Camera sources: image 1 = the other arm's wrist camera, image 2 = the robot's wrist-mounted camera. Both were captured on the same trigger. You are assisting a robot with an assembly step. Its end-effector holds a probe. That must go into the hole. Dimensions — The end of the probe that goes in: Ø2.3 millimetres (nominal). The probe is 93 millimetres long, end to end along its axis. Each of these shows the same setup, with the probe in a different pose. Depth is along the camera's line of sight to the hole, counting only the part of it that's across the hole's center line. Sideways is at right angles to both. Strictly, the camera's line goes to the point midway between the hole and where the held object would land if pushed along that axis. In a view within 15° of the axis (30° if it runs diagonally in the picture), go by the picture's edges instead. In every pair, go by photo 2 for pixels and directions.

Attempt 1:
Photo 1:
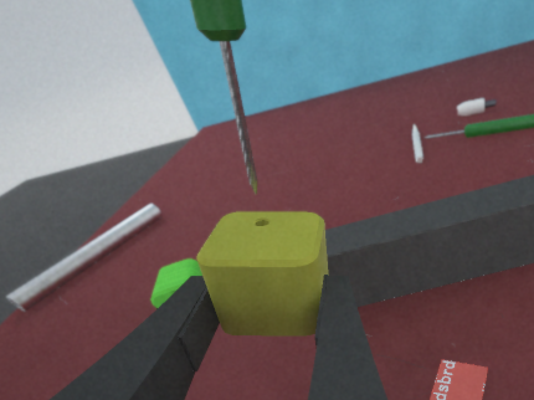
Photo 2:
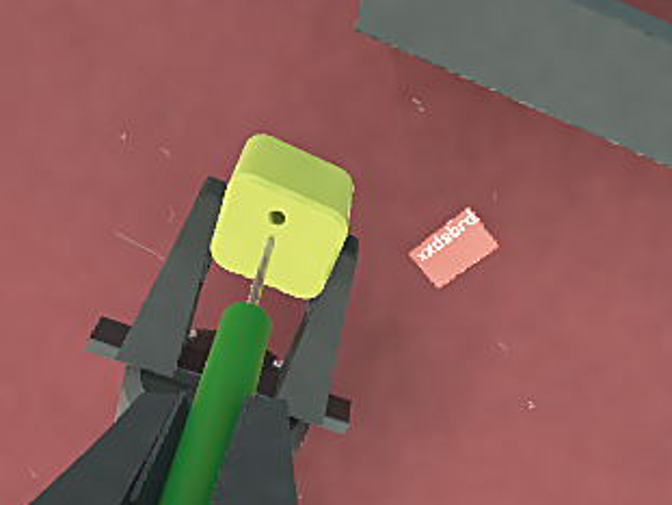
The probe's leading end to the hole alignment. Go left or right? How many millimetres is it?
0.0 mm
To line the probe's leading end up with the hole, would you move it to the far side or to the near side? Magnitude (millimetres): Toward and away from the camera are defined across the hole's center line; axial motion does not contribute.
0.0 mm
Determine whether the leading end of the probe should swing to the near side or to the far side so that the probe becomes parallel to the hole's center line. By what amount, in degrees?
0.0°
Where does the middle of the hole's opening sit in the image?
(277, 218)
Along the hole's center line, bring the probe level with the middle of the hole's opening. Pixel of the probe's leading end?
(277, 218)

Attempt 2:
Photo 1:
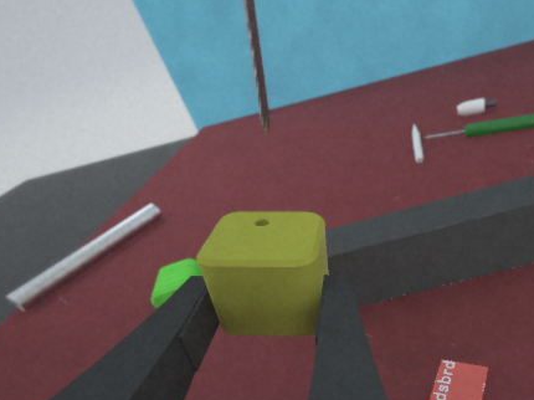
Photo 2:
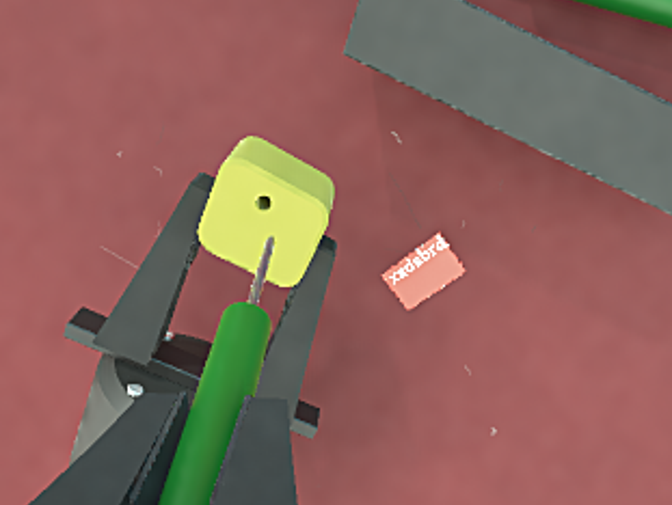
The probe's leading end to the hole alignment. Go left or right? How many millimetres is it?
left, 5.2 mm
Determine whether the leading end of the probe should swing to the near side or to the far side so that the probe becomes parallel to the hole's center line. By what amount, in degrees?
far side, 7.7°
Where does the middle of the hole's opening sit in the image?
(263, 203)
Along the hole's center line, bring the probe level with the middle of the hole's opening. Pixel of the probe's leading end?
(284, 205)

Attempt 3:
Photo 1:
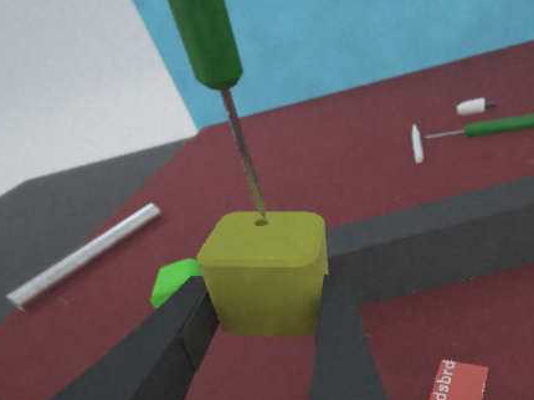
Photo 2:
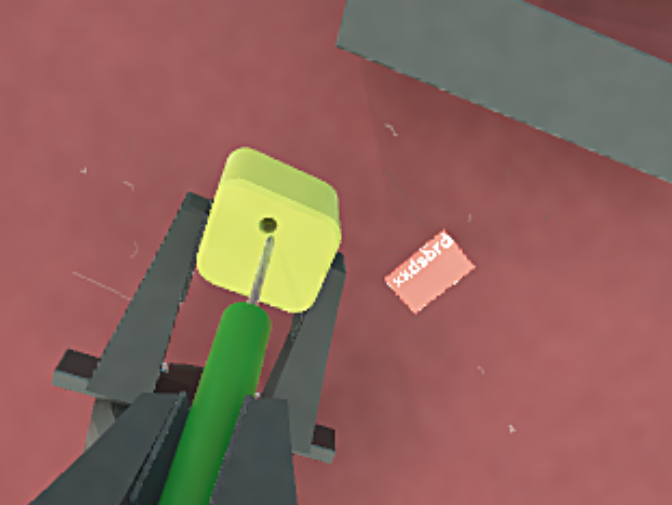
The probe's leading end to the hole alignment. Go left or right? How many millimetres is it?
left, 1.2 mm
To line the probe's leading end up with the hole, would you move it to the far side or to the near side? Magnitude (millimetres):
near side, 1.5 mm
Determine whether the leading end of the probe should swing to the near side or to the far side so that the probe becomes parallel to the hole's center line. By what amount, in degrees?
far side, 7.3°
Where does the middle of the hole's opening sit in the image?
(268, 225)
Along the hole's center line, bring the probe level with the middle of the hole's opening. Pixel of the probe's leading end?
(272, 232)

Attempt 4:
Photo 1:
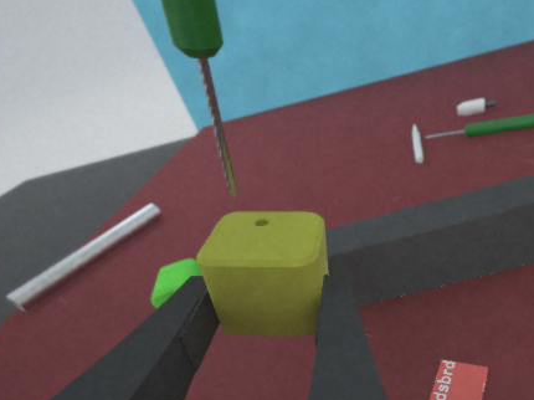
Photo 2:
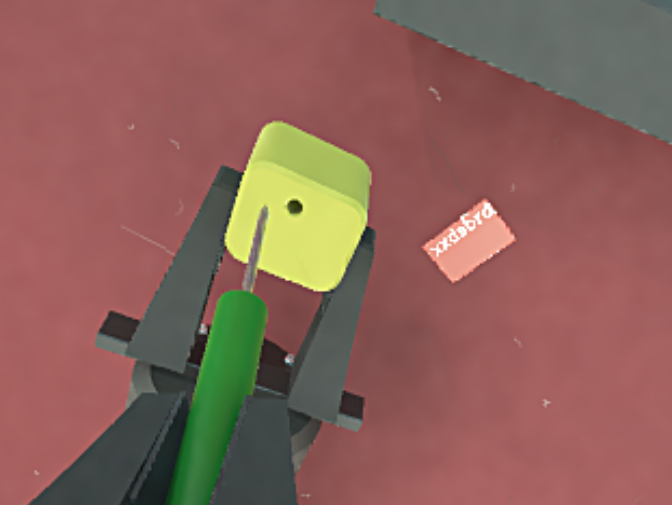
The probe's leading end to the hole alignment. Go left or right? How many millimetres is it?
right, 6.5 mm
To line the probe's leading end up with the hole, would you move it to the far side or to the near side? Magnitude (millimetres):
far side, 1.6 mm
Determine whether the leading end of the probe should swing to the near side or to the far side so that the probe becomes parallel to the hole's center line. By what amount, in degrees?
far side, 6.6°
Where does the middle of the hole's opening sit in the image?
(294, 208)
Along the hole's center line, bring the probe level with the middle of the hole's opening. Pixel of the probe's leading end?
(270, 192)

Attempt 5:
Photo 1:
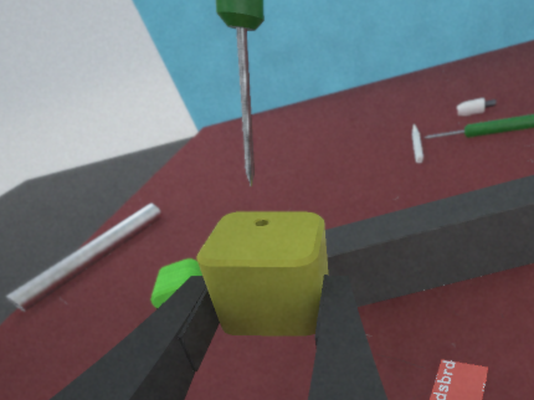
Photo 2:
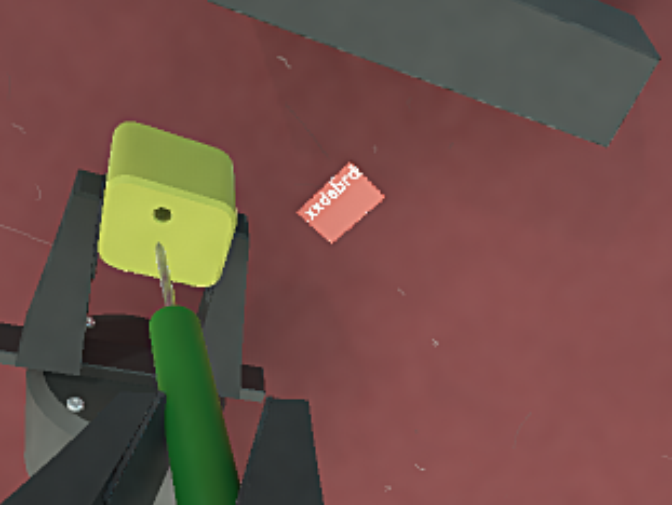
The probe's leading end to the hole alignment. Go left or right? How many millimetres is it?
right, 0.8 mm
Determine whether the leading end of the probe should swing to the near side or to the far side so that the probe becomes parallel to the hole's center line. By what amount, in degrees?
near side, 10.5°
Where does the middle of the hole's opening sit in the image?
(163, 215)
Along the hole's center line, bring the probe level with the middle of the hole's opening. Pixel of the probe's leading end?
(159, 215)

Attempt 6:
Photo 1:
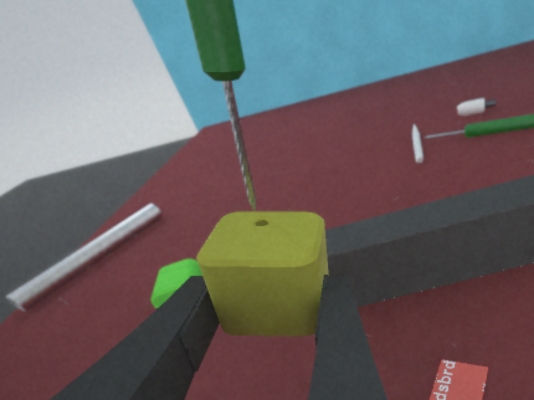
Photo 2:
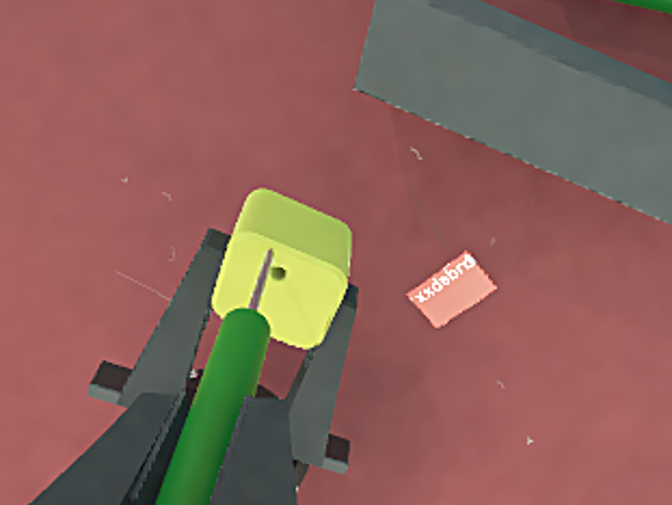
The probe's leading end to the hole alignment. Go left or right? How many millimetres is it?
right, 3.1 mm
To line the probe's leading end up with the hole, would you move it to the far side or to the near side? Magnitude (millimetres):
far side, 6.5 mm
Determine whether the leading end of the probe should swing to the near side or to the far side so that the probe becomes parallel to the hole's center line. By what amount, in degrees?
near side, 2.0°
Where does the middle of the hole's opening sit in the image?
(277, 274)
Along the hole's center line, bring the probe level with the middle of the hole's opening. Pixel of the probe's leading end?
(272, 247)
